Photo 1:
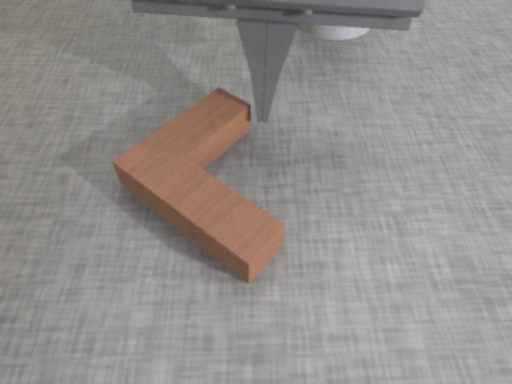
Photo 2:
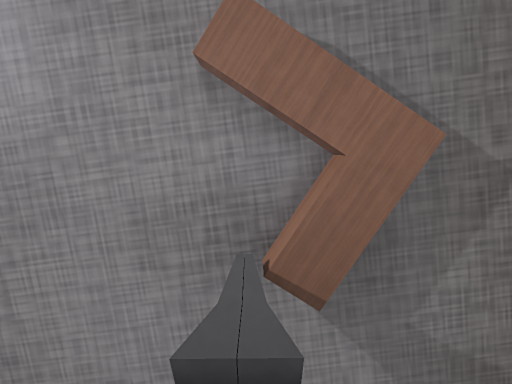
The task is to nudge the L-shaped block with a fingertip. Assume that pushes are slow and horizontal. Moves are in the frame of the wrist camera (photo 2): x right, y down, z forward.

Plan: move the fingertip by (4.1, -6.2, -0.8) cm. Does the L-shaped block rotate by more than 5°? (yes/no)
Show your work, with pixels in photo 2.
The push goes from (245, 261) to (362, 86).
In photo 2, it goes mostly up.
The center of mass is at (320, 149).
The push's line passes through the center of mass.
Pushing up, through the center of mass, slides it with almost no turn.
Answer: no
